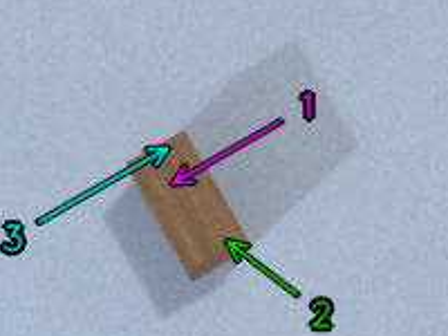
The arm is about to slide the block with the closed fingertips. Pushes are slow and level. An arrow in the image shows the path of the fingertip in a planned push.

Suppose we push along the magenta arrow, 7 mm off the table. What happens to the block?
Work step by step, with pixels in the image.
The push goes from (280, 121) to (173, 182).
In the image, it goes mostly left.
The center of mass is at (188, 208). Projected to the push's height, it's at (189, 212).
The push's line passes above the center of mass.
Pushing left, above the center of mass, turns it counterclockwise.
Answer: It slides, and turns counterclockwise by about 35° (seen from above).
